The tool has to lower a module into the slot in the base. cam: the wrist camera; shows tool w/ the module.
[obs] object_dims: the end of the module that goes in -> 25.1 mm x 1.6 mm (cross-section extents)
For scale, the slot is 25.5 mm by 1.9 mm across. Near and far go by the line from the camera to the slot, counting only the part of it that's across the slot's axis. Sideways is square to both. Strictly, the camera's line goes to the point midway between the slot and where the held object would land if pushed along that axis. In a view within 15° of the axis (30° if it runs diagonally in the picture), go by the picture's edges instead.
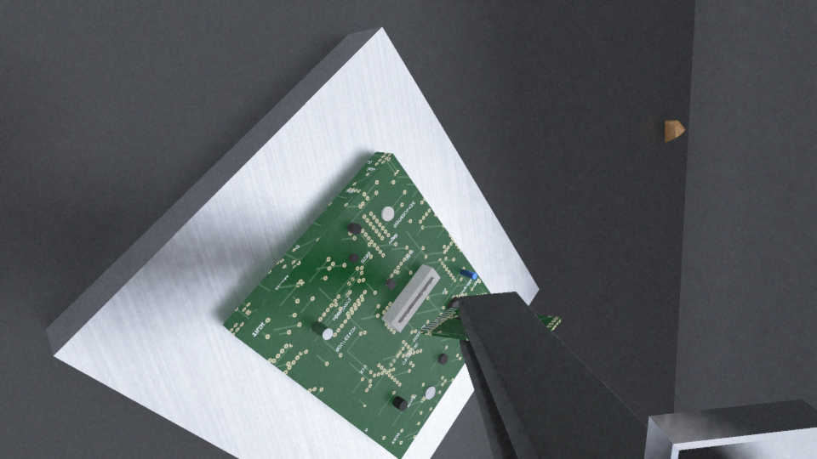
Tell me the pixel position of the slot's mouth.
(416, 299)

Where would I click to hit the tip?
(436, 319)

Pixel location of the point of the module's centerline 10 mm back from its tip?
(456, 322)

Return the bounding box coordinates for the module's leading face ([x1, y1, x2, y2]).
[419, 306, 451, 333]

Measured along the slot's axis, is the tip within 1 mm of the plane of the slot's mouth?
No

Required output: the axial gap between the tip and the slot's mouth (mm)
14 mm

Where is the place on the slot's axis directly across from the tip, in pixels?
(437, 308)

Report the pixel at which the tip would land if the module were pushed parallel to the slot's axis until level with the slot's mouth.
(415, 310)

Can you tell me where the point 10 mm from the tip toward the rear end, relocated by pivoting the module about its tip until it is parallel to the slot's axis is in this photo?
(452, 327)

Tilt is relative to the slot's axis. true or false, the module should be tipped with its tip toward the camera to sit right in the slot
false

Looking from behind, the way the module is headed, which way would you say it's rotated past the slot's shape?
Clockwise.

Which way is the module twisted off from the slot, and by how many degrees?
Clockwise, 35°

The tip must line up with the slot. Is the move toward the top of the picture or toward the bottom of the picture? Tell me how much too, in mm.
Up, 4 mm

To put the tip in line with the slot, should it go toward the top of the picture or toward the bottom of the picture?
Up
